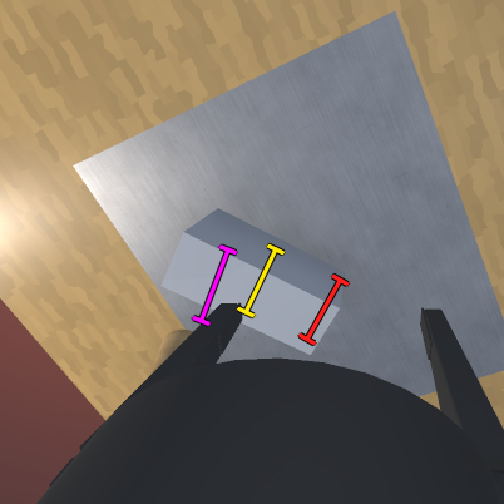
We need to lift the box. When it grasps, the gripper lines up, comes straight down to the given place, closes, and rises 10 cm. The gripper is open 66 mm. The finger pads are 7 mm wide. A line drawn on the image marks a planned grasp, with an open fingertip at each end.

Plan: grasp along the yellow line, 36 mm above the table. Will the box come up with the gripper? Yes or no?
Yes
